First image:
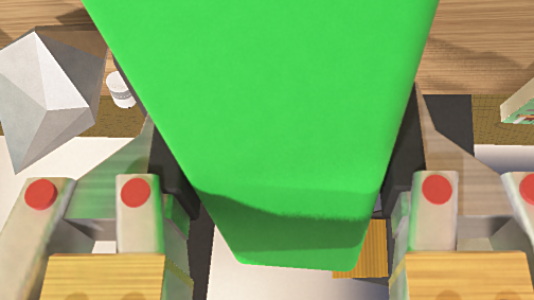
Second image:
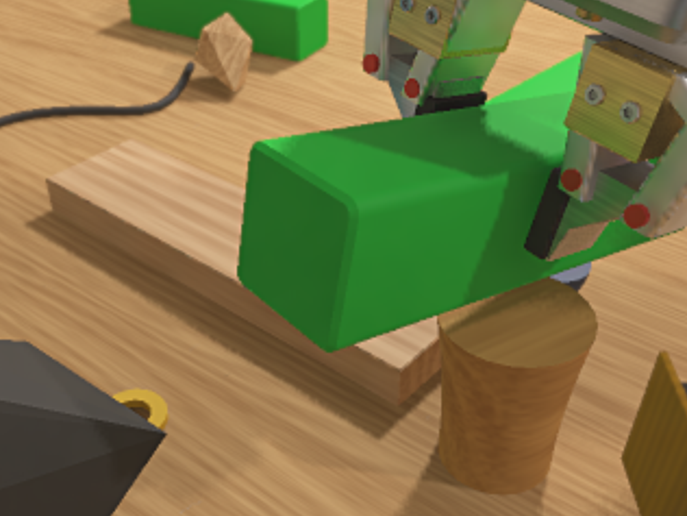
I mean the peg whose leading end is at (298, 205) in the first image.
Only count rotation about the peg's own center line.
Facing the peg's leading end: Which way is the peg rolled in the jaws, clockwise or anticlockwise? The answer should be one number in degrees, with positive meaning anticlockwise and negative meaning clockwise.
4

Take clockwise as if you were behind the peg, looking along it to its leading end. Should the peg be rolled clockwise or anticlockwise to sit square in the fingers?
anticlockwise

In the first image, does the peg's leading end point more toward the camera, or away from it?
away
